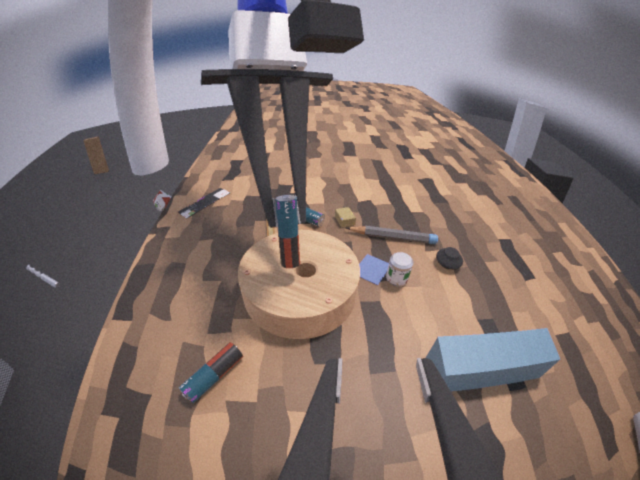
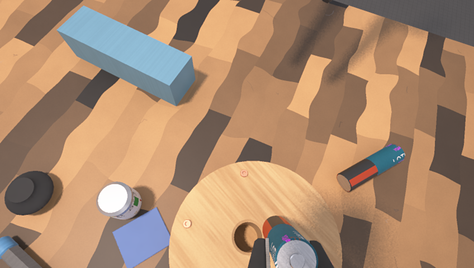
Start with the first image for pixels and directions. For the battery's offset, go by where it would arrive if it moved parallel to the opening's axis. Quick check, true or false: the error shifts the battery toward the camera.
True
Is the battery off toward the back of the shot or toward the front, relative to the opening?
Toward the front
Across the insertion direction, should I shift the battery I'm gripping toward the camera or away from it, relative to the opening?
I should shift it away from the camera.
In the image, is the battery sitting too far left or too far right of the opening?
Left
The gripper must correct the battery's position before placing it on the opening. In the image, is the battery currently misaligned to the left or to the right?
To the left
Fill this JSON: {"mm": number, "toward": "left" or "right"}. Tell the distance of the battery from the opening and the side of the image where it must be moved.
{"mm": 11.2, "toward": "right"}
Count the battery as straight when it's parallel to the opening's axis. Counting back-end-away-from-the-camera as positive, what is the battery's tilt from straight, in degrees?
14 degrees
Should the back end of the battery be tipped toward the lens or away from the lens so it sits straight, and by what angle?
Toward the lens, 14°
